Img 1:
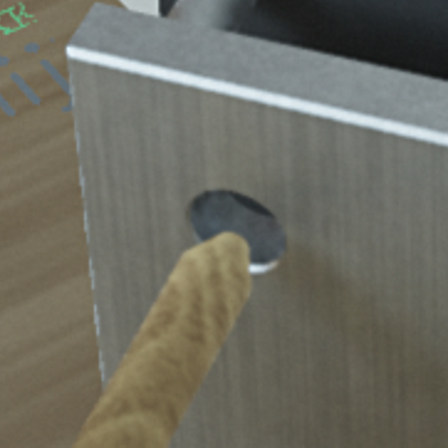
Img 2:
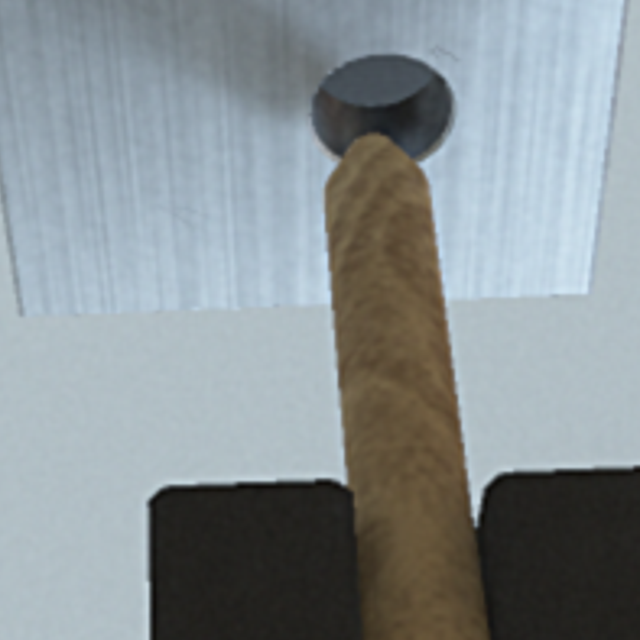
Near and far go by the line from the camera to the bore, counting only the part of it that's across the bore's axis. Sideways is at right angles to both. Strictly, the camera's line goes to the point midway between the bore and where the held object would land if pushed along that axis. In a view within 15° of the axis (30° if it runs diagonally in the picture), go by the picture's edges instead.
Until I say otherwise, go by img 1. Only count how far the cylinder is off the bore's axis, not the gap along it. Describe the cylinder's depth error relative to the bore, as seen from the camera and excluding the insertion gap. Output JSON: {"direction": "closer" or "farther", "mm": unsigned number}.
{"direction": "closer", "mm": 0.9}
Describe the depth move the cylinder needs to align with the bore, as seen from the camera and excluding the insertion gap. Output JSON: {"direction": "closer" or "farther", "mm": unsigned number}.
{"direction": "farther", "mm": 0.9}
